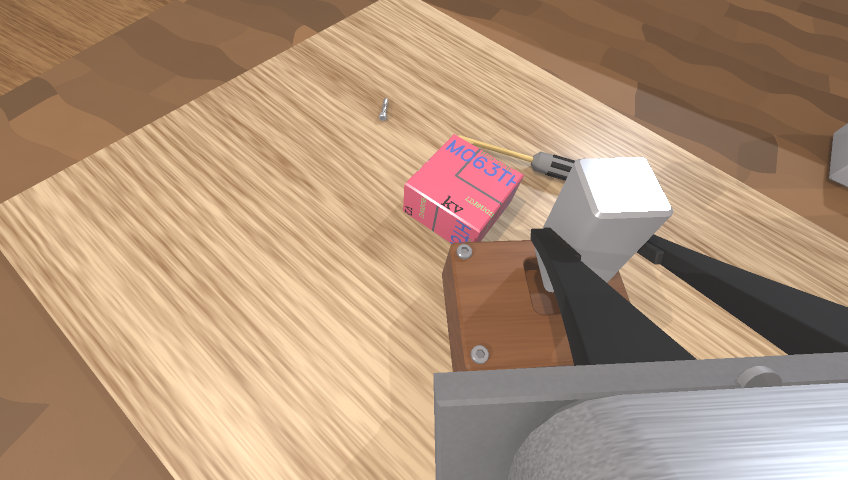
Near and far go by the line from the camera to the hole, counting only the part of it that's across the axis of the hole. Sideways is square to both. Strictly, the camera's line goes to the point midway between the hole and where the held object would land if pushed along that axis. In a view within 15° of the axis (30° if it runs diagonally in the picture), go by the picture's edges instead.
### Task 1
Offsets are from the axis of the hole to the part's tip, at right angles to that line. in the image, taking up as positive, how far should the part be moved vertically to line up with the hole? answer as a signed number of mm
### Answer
-2.5 mm
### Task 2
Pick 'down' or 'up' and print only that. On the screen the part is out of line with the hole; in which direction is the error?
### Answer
up
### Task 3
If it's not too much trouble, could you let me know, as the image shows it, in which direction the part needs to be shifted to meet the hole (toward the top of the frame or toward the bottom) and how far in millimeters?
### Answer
Toward the bottom of the frame, 2.5 mm
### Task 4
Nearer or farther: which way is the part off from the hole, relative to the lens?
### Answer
Farther
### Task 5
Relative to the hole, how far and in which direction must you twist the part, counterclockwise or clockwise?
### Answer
Twist it 2° counterclockwise.
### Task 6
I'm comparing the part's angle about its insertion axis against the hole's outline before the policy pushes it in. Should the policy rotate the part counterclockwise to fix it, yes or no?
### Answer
Yes.
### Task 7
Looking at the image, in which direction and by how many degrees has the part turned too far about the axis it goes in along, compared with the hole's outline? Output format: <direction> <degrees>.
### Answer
clockwise 2
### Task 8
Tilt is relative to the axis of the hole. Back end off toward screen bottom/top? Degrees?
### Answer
Toward screen top, 6°
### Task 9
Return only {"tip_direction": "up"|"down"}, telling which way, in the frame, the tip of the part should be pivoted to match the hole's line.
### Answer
{"tip_direction": "up"}
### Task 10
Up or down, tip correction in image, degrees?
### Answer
Up 6°
